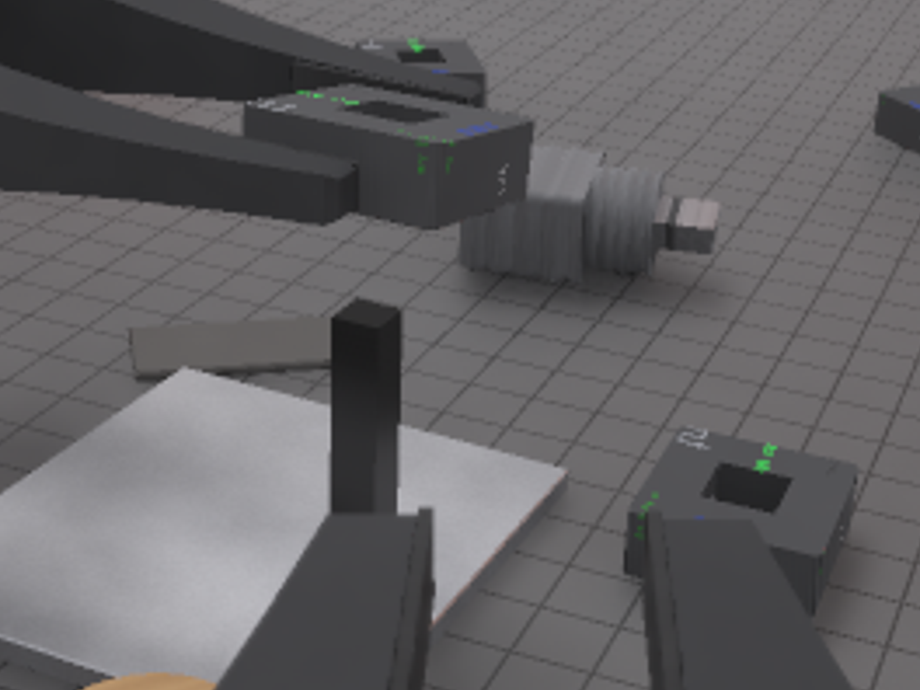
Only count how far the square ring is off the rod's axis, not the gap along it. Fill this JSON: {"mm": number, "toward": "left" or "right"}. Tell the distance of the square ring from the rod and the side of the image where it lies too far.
{"mm": 2.6, "toward": "right"}
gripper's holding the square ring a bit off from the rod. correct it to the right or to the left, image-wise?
to the left
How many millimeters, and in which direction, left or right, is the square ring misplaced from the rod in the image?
2.6 mm, right
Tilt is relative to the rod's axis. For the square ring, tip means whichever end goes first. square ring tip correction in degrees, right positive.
4.2
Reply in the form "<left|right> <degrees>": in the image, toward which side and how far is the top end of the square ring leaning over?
right 4.2
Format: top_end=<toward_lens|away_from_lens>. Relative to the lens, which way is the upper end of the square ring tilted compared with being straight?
top_end=away_from_lens
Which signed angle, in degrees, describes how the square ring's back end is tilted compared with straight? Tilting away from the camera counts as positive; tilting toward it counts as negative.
+8.8°
